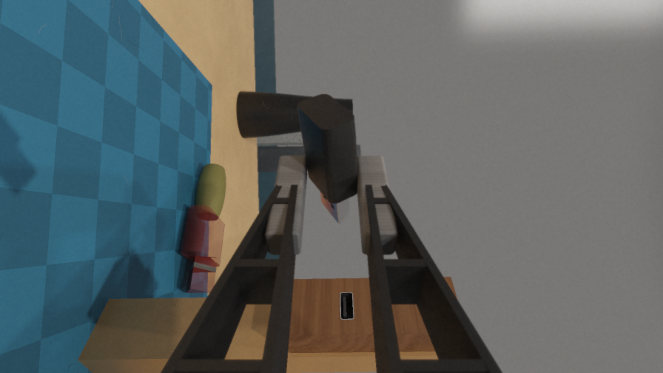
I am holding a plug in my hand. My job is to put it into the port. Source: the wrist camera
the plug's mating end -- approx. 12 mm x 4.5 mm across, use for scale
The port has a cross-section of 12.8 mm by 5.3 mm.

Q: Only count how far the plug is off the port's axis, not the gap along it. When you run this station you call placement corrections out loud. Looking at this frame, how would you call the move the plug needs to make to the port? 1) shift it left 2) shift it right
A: 2

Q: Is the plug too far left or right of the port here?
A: left

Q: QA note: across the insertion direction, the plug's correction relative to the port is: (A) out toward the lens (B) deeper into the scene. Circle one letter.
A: B

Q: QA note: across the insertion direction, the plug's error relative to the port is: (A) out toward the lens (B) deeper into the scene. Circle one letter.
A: A

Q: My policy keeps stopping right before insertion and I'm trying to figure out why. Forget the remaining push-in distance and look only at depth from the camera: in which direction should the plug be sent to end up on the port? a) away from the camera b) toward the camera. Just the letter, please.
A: a

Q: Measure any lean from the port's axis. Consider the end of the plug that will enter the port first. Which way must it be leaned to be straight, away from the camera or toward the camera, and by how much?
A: Toward the camera, 2.2°

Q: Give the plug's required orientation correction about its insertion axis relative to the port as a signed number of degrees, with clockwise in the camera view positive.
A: 29.6°

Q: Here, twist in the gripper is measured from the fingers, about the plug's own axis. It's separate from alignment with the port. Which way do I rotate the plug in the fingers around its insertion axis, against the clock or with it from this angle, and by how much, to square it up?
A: With the clock, 29.7°

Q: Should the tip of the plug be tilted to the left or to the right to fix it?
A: The tip should be tilted to the left.
